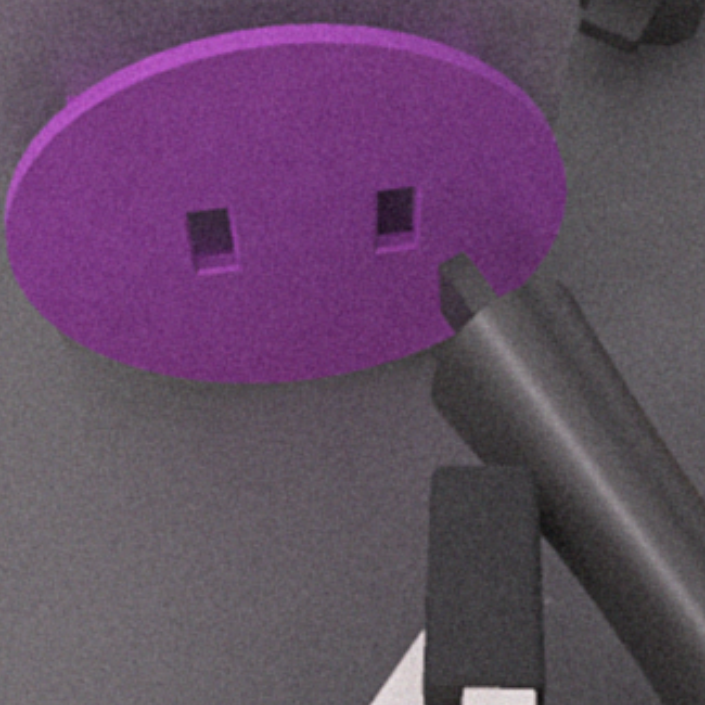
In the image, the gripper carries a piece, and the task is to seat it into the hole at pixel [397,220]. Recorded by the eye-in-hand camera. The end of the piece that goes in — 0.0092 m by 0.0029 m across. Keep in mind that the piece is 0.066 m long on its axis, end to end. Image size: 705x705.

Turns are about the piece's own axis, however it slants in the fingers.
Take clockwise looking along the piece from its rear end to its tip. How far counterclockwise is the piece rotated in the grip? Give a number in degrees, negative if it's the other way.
-1
